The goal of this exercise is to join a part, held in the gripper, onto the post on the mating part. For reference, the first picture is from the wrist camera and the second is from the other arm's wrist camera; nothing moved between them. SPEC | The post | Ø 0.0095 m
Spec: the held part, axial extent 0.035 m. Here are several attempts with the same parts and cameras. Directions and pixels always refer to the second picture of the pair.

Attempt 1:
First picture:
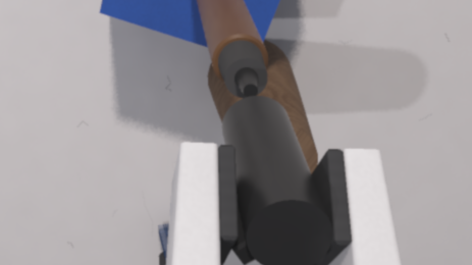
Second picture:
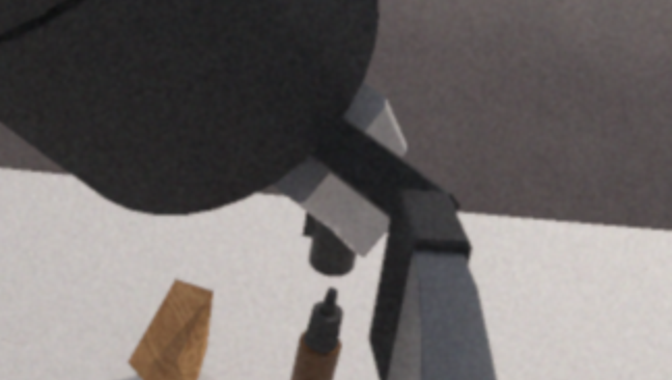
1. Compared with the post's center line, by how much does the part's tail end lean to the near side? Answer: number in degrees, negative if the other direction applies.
3

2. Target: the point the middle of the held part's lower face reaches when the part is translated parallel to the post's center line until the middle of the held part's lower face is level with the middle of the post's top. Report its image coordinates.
(324, 293)

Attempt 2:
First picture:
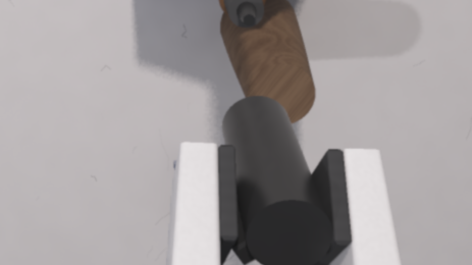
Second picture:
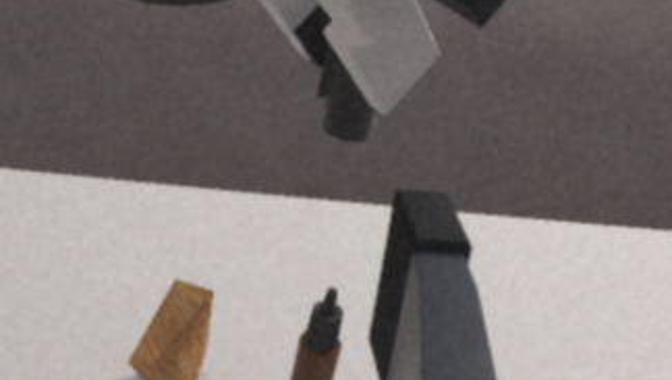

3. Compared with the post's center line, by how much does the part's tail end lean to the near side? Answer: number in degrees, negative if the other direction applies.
2

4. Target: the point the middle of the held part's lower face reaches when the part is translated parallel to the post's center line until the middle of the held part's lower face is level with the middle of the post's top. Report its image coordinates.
(312, 289)

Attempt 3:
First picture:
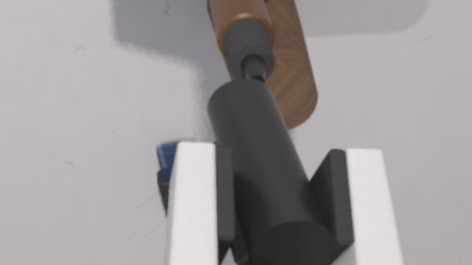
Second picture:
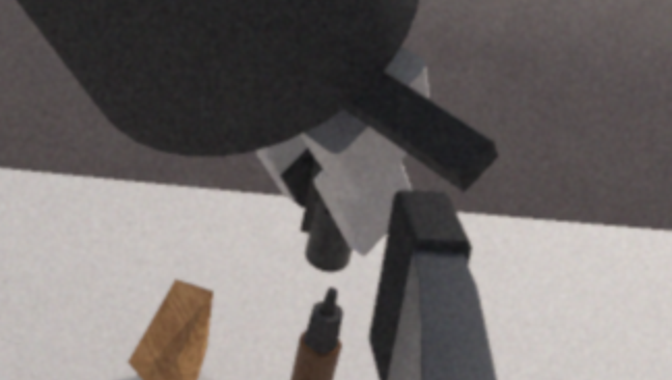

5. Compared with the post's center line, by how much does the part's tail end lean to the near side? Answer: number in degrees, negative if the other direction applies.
9

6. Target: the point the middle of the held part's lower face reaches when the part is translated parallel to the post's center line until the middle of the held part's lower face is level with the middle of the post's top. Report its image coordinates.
(321, 281)

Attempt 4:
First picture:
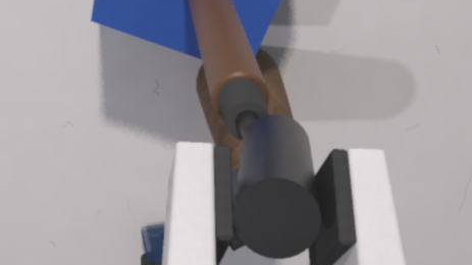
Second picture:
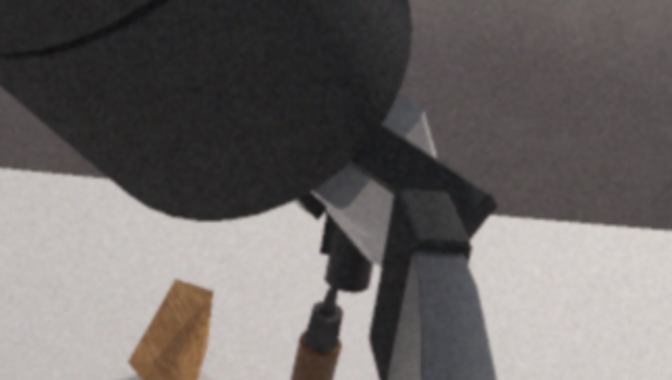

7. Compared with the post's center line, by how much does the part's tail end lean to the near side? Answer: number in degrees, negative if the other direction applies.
-13

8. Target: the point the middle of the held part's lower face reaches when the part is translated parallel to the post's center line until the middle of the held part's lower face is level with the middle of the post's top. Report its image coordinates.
(343, 297)

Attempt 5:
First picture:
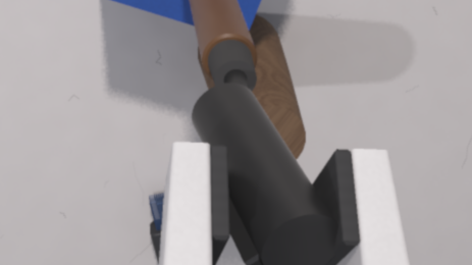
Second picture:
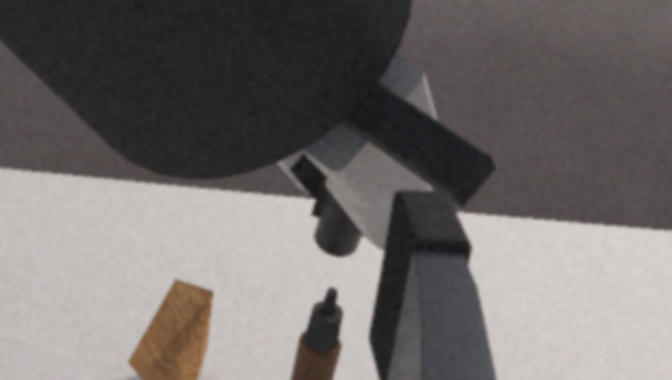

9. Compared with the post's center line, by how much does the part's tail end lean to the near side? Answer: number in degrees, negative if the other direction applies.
15

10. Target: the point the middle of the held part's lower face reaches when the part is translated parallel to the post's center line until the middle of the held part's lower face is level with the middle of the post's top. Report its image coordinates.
(327, 277)
